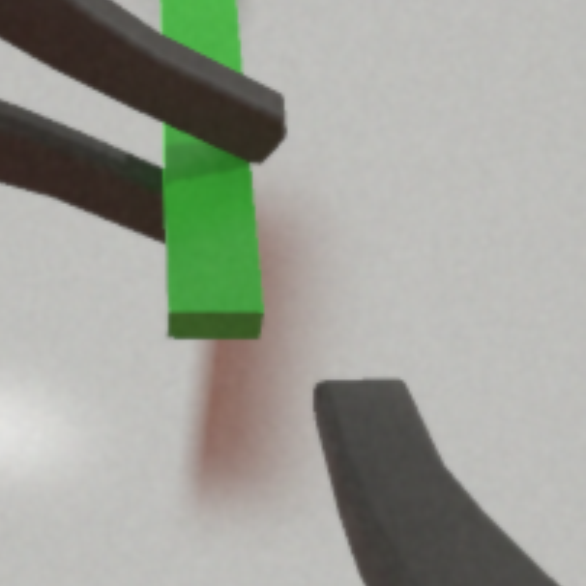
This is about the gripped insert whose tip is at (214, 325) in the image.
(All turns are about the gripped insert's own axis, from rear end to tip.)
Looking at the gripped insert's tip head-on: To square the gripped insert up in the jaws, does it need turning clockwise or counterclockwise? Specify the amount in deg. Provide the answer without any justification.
Clockwise, 29°

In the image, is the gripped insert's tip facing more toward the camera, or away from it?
Toward
